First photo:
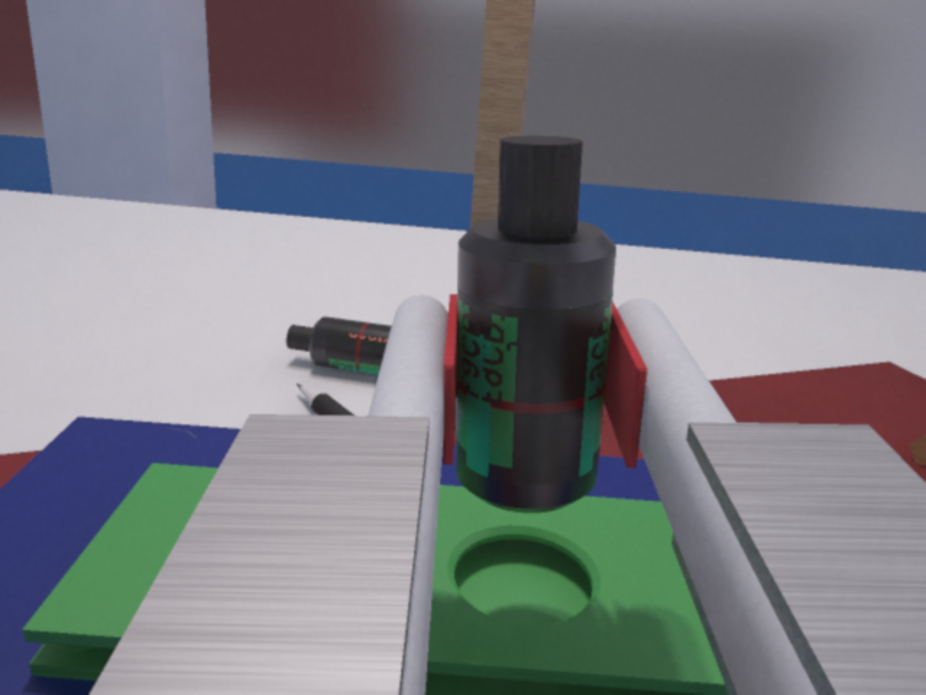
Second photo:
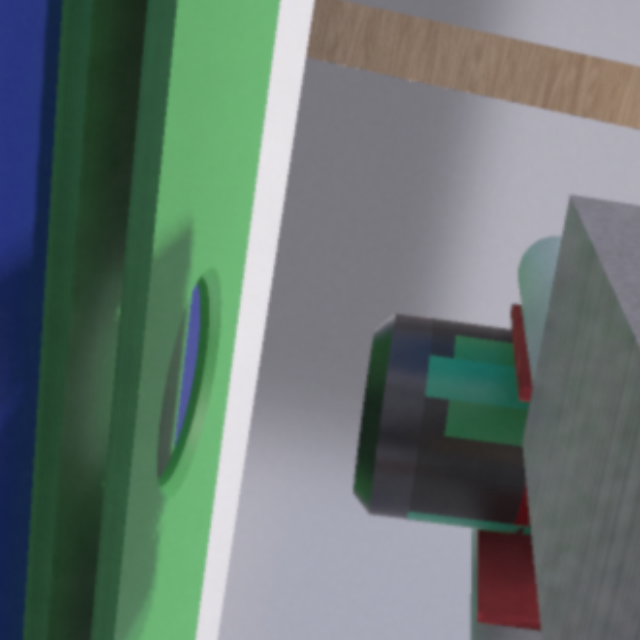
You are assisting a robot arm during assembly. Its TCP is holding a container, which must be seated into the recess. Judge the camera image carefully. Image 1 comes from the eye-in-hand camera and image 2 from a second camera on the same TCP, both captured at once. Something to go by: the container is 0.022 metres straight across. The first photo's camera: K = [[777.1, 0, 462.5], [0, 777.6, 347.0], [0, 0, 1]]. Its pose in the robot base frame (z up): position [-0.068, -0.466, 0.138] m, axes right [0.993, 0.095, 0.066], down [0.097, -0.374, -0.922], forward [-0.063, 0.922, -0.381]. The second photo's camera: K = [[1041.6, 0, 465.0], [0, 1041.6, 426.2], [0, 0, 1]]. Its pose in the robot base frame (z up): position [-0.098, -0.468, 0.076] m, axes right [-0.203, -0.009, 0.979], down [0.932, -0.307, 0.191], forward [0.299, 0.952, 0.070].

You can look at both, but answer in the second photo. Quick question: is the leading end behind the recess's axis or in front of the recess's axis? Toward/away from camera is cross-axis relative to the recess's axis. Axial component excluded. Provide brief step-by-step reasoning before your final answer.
The second photo: leading end at (364, 411), recess at (191, 383)
The first photo: leading end at (525, 481), recess at (523, 570)
Let g be the gap along the axis, d the offset away from the second photo's camera, and s the offset downward in the second photo
s ≈ -0.6 mm
In the second photo it looks 18.3 mm out along the axis: 0.98 g + 0.19 d = 18.3
In the first photo it looks 13.4 mm out along the axis: 0.79 g + 0.59 d - 0.16 s = 13.4
Solving: g = 19.3 mm, d = -3.3 mm
Final answer: In front
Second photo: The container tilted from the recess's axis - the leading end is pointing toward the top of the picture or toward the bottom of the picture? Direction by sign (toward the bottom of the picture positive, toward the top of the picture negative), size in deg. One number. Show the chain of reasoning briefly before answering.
Leading end at (364, 411)
10 mm back along its center line: (455, 423)
If it were straight, that would be at (454, 429)
The difference has a component of 5.5 px toward the top of the picture
At about 9.18 px/mm, that's 5.5 / 9.18 = 0.6 mm
Its rear end leans asin(0.6 / 10) = 3° that way, so its leading end points toward the bottom of the picture
Final answer: 3
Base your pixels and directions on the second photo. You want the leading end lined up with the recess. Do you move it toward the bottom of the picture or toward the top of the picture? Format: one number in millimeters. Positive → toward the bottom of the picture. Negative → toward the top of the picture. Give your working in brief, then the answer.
Leading end at (364, 411), recess at (191, 383)
Gap along the axis ≈ 19.2 mm
Pushed straight in, it lands at (187, 377)
Its miss has a component of 5.6 px toward the top of the picture
Scale that way ≈ 9.22 px/mm
Offset = 5.6 / 9.22 = 0.6 mm
Final answer: 0.6
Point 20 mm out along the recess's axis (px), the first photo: (536, 468)
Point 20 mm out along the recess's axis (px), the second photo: (371, 418)
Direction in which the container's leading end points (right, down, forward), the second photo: [-0.99, -0.13, -0.07]
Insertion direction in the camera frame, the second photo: [-0.98, -0.19, -0.07]
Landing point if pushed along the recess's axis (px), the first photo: (514, 580)
